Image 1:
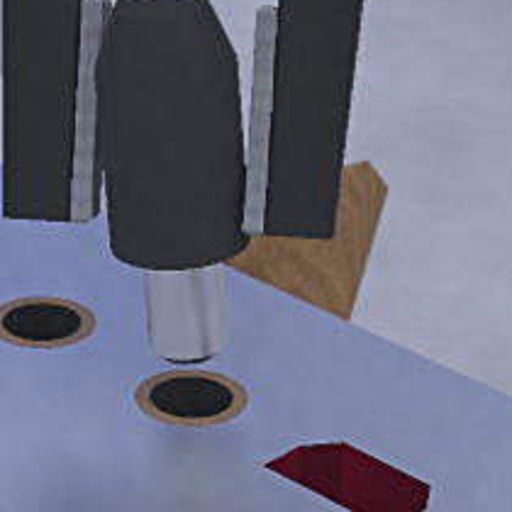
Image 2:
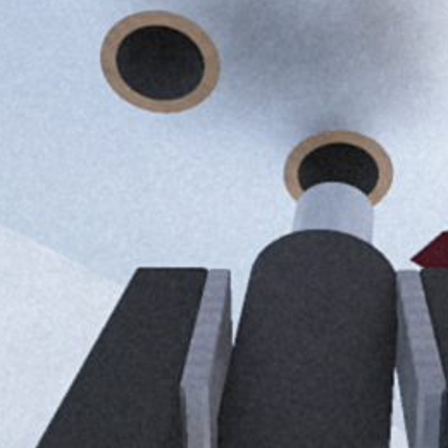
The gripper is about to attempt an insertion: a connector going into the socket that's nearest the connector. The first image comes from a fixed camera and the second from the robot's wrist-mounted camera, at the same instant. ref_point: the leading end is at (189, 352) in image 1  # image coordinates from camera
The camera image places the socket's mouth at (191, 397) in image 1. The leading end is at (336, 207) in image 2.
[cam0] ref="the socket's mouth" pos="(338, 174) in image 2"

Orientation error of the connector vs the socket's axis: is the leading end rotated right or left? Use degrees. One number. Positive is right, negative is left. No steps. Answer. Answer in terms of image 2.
6
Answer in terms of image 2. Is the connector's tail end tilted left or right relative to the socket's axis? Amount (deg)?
left, 6 deg
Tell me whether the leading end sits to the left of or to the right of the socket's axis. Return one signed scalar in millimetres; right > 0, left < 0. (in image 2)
-0.3
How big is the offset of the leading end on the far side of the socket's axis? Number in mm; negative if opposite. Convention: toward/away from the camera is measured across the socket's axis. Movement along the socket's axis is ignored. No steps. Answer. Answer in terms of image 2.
0.1
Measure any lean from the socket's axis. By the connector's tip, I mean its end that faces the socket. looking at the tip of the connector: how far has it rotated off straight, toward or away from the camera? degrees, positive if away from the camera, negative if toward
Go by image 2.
+3°
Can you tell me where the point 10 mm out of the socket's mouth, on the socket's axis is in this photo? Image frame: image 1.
(193, 322)
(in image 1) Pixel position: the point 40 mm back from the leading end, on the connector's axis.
(162, 23)
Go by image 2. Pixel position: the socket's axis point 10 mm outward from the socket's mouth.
(339, 230)
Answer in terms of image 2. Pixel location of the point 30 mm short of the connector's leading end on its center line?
(307, 401)
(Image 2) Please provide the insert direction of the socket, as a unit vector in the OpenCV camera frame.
[0.02, -0.67, 0.74]
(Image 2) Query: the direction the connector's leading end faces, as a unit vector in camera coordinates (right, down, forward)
[0.12, -0.63, 0.77]
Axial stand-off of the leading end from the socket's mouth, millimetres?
6.0 mm
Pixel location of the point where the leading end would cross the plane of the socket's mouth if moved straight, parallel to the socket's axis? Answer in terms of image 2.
(335, 175)
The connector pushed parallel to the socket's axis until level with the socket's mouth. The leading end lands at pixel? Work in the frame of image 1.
(188, 397)
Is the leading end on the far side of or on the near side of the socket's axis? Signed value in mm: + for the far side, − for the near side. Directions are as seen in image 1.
0.0
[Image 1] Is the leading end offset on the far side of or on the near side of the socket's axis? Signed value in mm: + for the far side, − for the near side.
0.0
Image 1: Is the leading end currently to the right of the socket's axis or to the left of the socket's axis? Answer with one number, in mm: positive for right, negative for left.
-0.3
